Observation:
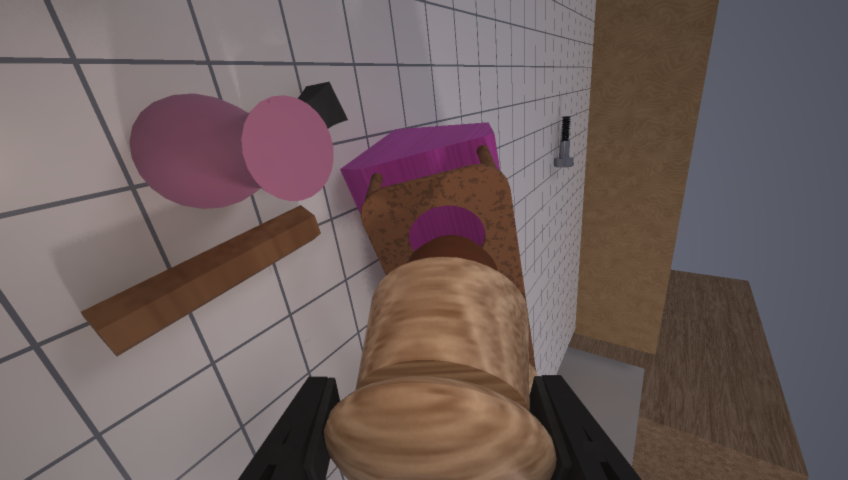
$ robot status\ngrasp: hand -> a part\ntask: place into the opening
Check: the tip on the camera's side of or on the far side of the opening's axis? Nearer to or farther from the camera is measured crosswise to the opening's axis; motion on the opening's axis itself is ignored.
Camera's side
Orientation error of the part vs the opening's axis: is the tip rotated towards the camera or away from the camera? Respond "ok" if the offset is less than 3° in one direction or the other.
ok
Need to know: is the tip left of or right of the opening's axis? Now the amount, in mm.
Right, 1.0 mm
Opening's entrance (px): [447, 239]
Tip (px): [452, 262]
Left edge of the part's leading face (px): [419, 263]
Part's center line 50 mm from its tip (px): [440, 403]
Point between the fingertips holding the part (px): [434, 391]
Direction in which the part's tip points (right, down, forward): [0.12, -0.57, 0.81]
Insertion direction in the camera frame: [-0.01, -0.58, 0.81]
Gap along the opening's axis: 19.6 mm
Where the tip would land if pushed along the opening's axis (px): [448, 230]
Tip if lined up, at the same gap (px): [450, 271]
